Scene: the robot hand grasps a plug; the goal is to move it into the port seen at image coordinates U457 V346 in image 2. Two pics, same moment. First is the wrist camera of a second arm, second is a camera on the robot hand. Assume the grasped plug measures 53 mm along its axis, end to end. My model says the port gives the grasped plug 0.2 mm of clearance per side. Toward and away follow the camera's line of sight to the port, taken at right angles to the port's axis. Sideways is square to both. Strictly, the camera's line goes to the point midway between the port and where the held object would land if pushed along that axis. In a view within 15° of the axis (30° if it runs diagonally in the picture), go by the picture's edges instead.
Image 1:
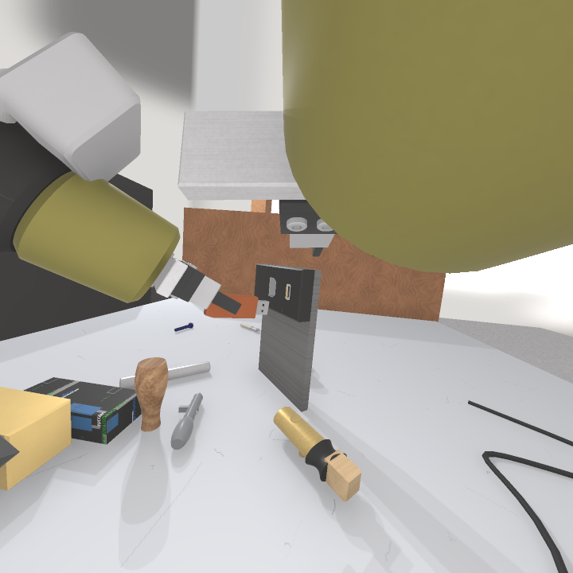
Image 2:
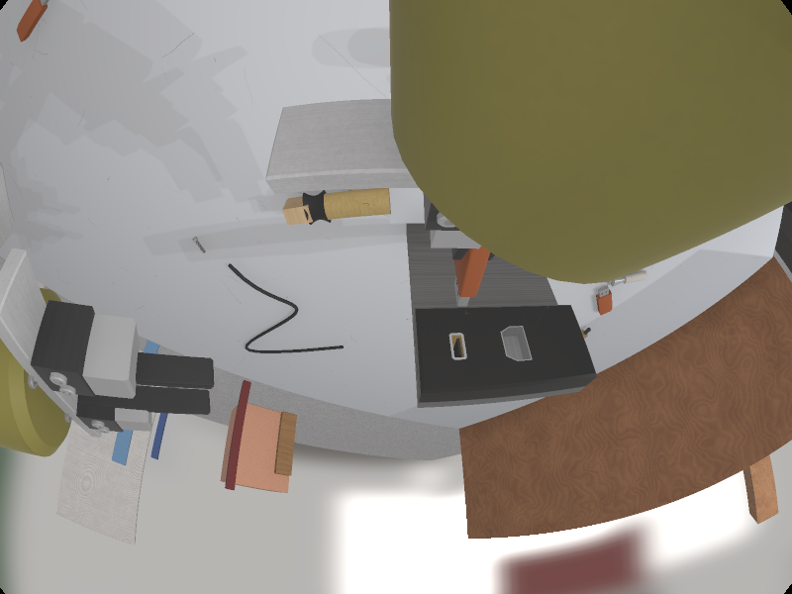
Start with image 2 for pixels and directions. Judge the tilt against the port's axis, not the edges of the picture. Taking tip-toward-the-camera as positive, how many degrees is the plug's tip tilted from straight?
-6 degrees
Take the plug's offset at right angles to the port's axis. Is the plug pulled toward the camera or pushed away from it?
pushed
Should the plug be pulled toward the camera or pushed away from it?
pulled
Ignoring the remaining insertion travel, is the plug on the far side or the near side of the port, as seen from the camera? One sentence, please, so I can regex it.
It is on the far side.
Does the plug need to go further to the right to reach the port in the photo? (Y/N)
Y
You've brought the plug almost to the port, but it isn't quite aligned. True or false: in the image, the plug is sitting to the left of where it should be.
True
